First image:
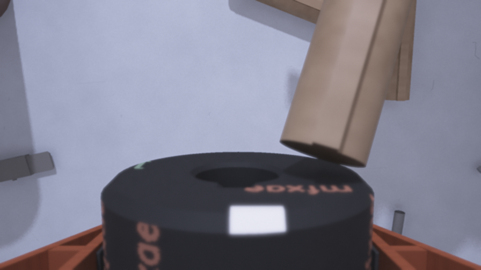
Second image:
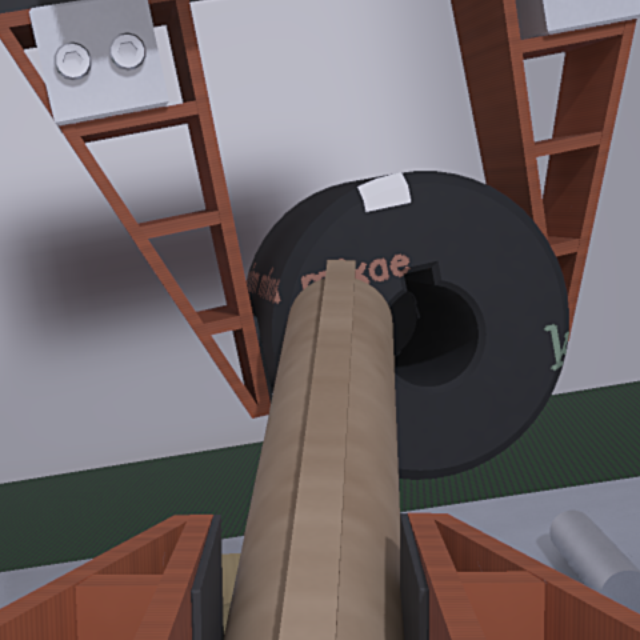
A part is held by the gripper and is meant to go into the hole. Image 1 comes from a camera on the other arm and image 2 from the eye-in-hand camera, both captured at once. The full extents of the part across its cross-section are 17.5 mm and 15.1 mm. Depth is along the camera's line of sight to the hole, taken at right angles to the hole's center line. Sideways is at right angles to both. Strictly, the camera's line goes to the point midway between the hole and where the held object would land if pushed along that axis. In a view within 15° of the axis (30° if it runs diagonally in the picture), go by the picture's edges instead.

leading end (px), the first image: (321, 154)
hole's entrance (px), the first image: (237, 171)
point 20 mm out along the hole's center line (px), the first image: (236, 63)
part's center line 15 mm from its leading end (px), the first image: (345, 73)
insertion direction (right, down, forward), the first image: [0.00, 0.99, 0.14]
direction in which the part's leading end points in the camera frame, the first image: [-0.31, 0.94, -0.12]
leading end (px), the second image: (340, 324)
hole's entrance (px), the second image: (432, 336)
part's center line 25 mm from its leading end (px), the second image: (333, 408)
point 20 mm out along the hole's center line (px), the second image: (480, 353)
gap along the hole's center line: 4 mm
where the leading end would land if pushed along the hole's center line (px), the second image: (333, 321)
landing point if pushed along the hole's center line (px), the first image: (320, 179)

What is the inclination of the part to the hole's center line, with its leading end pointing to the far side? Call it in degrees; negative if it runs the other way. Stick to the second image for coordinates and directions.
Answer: 7

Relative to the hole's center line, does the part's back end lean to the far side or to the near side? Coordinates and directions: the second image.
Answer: near side

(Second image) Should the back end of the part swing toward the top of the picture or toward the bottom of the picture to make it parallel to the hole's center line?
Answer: up

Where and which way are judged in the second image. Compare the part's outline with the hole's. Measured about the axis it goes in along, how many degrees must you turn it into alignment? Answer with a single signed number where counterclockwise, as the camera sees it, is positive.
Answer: +11 degrees

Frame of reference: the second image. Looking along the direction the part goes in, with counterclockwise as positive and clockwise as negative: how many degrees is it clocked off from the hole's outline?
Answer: -11°

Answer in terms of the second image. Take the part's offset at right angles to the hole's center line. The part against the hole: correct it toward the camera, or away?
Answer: away

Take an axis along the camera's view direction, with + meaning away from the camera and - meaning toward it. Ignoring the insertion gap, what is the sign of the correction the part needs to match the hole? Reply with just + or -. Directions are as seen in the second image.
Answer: +
